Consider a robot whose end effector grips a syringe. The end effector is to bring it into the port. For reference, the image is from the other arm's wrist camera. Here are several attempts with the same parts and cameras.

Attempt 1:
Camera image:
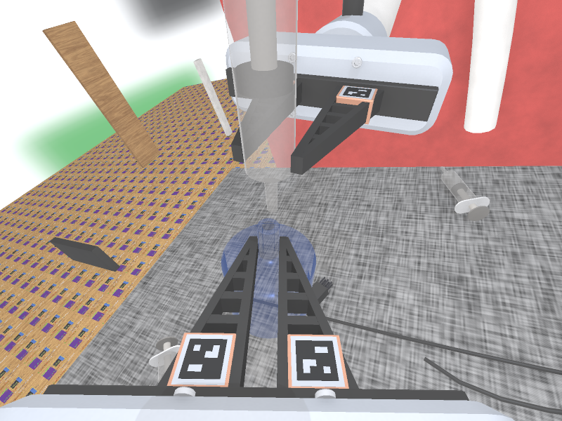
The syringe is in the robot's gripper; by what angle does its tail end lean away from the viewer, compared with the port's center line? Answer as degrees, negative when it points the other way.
0.9

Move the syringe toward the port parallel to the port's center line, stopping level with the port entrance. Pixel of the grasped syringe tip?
[272, 225]

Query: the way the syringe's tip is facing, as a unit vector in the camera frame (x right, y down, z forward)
[0.02, 0.74, 0.67]

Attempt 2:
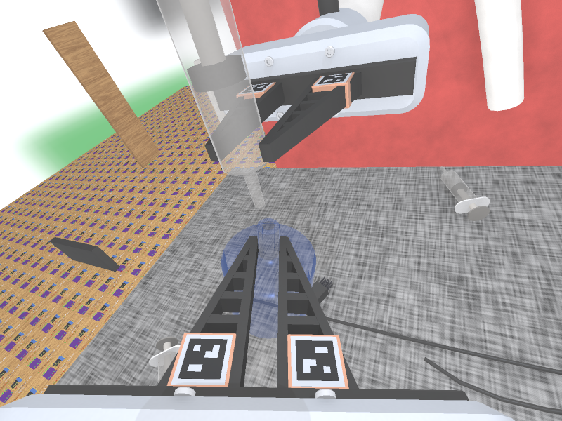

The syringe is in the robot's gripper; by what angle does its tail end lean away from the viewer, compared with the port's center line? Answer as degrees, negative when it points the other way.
5.8

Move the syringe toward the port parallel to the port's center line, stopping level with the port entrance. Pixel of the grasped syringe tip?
[260, 223]

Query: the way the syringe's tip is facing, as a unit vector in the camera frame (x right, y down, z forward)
[0.20, 0.77, 0.61]

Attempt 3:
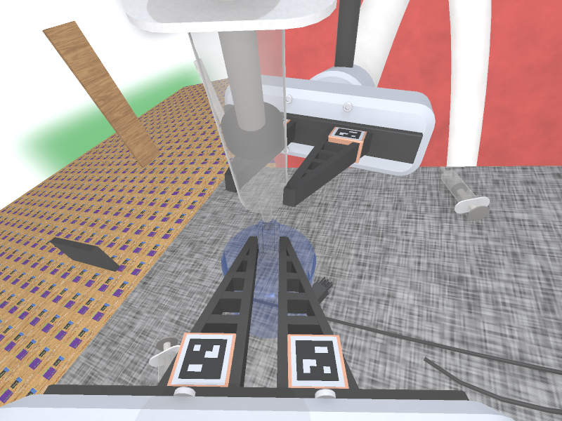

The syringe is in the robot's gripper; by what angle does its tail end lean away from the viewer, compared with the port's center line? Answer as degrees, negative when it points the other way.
-16.8

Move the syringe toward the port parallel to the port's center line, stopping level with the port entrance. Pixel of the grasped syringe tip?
[267, 223]

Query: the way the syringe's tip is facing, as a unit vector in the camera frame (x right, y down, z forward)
[0.03, 0.50, 0.87]

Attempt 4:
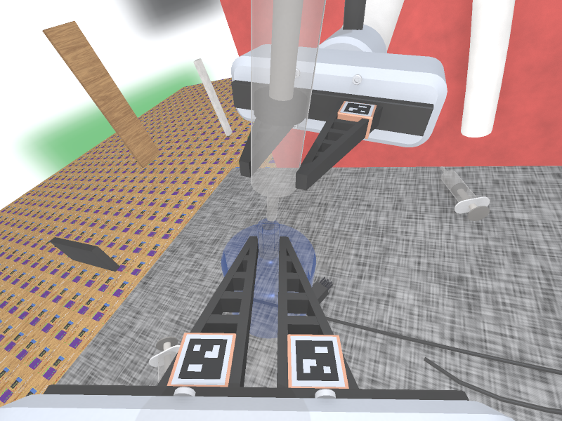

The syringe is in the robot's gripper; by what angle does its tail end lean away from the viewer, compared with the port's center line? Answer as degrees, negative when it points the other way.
-1.4

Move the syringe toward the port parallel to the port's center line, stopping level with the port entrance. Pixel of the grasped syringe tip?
[271, 220]

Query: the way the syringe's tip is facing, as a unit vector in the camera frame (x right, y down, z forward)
[-0.08, 0.71, 0.70]

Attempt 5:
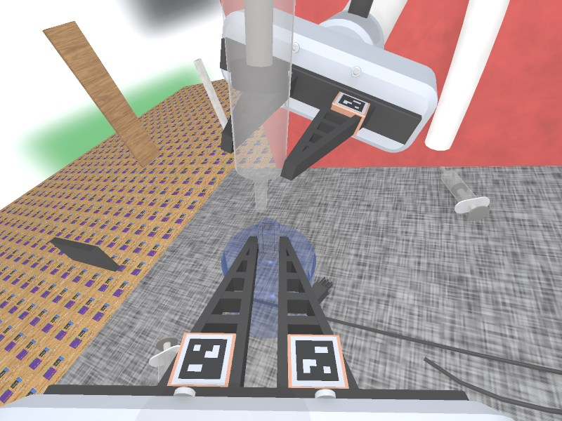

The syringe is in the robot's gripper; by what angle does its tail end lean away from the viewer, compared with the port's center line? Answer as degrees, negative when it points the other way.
2.7

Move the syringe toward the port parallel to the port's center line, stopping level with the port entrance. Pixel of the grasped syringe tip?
[261, 226]

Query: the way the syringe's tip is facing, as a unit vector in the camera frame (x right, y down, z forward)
[-0.04, 0.76, 0.65]

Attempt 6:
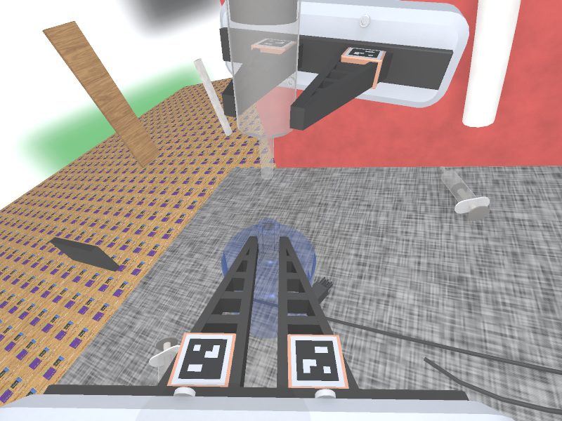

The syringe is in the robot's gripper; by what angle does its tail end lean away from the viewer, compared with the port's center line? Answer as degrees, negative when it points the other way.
0.0

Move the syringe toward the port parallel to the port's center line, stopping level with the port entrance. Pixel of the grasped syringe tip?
[268, 225]

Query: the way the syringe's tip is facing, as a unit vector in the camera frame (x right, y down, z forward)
[-0.02, 0.73, 0.68]

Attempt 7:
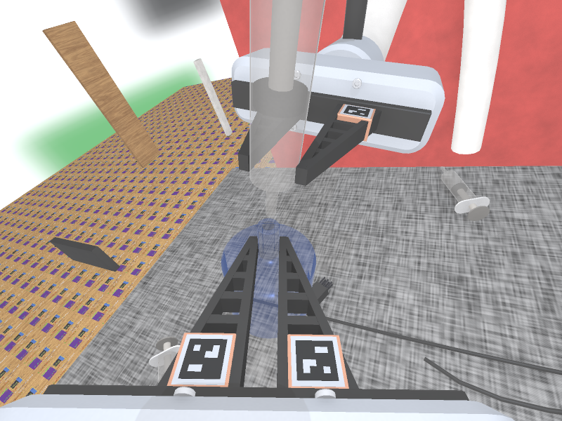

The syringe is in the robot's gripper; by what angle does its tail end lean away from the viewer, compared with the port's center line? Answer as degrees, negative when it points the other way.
-1.9

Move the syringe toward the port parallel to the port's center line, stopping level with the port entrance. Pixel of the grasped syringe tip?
[270, 220]

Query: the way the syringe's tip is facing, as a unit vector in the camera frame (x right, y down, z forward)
[-0.08, 0.71, 0.70]

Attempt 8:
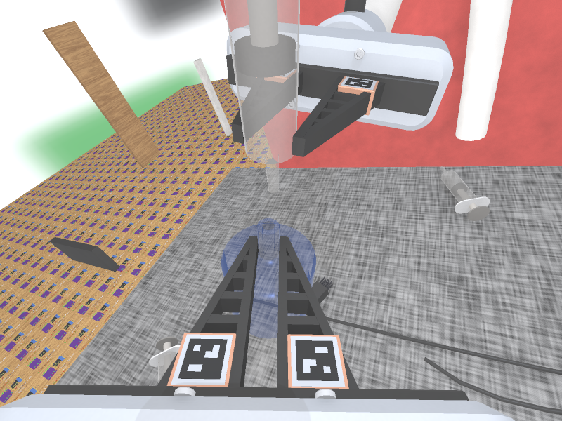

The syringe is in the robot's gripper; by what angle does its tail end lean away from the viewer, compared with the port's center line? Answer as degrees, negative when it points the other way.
-4.6

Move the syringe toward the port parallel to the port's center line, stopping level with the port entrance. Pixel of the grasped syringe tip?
[273, 217]

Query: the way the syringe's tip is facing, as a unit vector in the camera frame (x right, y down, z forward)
[0.02, 0.67, 0.74]
